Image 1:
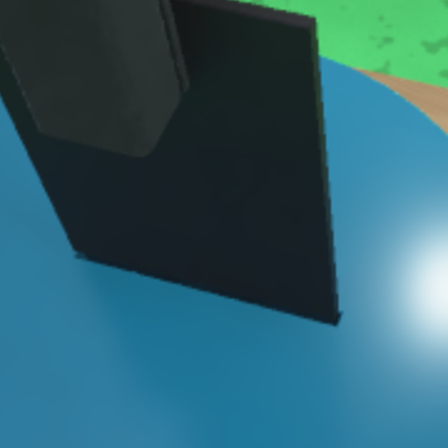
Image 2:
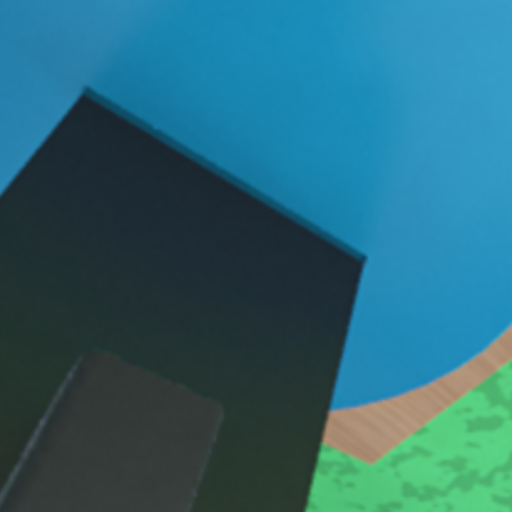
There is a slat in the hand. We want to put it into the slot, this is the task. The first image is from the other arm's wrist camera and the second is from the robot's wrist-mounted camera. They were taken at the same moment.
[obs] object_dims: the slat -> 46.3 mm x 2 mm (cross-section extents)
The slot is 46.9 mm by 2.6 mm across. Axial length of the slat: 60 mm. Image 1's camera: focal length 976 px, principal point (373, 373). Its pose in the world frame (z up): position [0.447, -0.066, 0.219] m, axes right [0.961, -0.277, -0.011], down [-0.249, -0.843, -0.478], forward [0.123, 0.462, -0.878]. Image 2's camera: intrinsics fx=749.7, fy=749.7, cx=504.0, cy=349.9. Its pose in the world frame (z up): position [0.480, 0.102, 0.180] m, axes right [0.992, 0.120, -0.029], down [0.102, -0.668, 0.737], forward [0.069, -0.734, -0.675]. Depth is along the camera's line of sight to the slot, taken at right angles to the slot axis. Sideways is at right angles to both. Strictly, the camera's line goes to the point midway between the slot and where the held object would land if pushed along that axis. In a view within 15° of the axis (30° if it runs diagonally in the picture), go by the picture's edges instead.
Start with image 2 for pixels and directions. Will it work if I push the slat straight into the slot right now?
Yes. It's lined up and straight, so push it straight in.
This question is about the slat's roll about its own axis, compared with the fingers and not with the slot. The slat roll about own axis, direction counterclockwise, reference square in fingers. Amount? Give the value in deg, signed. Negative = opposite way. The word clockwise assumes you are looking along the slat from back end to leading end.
0
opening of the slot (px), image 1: (205, 283)
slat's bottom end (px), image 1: (204, 280)
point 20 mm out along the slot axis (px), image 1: (183, 208)
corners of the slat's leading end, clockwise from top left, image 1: (79, 242), (339, 310), (335, 320), (74, 251)
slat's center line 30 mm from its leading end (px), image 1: (168, 158)
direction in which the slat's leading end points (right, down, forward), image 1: [0.01, 0.48, 0.88]
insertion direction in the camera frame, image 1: [0.01, 0.48, 0.88]
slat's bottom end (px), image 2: (234, 189)
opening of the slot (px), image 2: (235, 185)
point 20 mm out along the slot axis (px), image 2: (196, 271)
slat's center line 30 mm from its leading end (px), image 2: (169, 329)
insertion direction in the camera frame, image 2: [0.03, -0.74, 0.68]
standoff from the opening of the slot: 1.0 mm
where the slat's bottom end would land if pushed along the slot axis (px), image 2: (235, 185)
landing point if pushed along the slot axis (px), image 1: (205, 283)
